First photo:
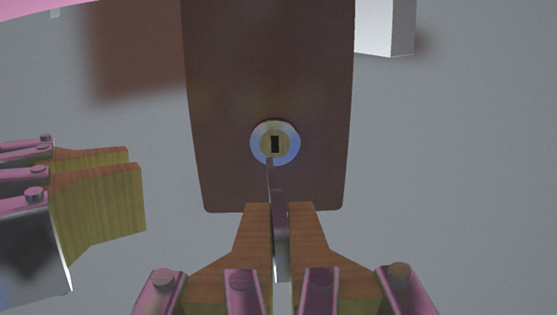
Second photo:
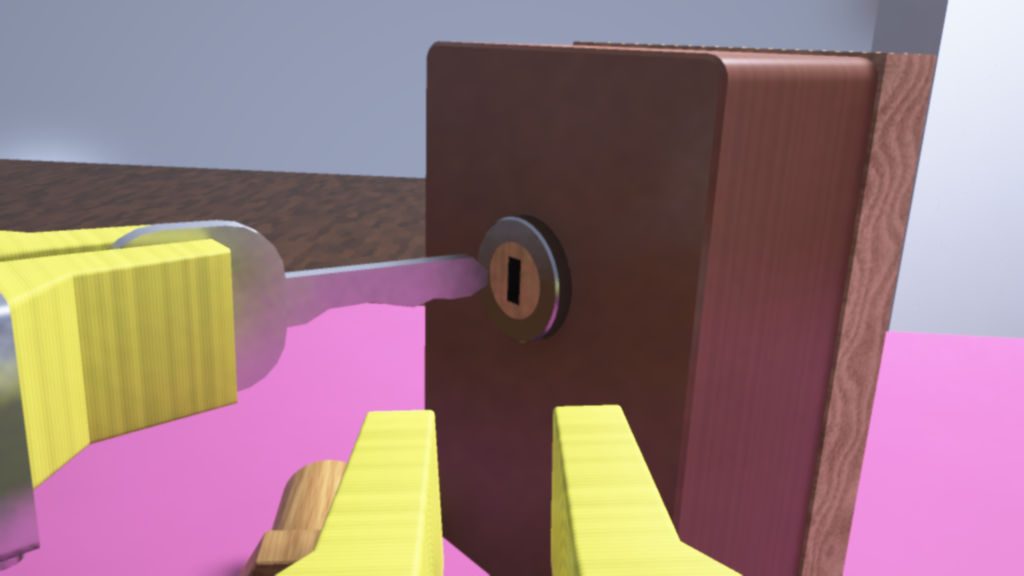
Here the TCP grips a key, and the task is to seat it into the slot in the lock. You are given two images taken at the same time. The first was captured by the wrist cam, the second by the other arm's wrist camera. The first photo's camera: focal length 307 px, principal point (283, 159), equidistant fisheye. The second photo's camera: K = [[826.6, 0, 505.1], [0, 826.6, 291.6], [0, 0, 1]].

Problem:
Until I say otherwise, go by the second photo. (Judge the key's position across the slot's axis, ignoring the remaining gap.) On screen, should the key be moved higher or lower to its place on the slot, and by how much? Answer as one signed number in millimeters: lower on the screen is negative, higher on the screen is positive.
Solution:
-2 mm
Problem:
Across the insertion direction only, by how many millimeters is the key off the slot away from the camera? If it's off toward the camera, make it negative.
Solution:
-3 mm
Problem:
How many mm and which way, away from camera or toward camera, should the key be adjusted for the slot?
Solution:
3 mm away from the camera.
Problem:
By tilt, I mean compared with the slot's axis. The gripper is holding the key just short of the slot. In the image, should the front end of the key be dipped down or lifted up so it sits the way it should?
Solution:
up
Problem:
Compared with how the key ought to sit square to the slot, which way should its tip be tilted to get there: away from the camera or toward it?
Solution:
Away from the camera
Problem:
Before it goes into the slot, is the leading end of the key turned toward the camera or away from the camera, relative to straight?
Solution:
toward
